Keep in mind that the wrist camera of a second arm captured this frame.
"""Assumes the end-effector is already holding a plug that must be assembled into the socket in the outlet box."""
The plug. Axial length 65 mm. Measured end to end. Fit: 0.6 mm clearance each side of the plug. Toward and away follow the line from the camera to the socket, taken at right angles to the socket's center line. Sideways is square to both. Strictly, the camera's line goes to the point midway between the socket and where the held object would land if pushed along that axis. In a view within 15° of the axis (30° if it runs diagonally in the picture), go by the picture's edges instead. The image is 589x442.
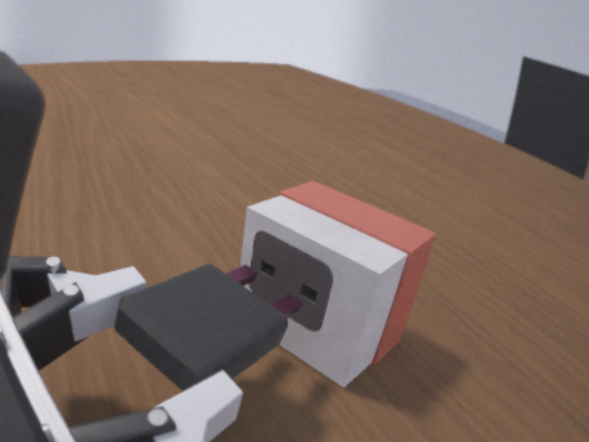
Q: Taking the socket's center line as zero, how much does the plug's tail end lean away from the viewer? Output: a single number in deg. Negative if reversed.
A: -11
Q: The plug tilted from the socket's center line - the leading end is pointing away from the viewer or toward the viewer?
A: Away
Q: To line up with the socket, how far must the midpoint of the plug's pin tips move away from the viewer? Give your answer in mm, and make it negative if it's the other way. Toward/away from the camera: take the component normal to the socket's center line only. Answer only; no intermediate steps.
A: 0.9
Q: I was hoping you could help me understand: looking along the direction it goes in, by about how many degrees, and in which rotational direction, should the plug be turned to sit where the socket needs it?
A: 8° counterclockwise
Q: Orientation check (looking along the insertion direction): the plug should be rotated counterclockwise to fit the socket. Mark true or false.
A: True
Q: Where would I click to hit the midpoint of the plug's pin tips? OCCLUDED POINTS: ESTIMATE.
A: [272, 286]
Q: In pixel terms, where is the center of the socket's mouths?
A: [287, 281]
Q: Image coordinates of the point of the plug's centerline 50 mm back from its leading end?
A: [187, 333]
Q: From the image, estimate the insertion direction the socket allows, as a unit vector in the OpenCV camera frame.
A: [0.73, -0.24, 0.64]
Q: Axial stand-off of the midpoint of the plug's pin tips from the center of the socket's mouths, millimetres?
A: 9.3 mm
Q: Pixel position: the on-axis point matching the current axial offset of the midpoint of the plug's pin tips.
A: [272, 289]
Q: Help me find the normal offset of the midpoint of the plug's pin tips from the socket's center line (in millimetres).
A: 1.3 mm
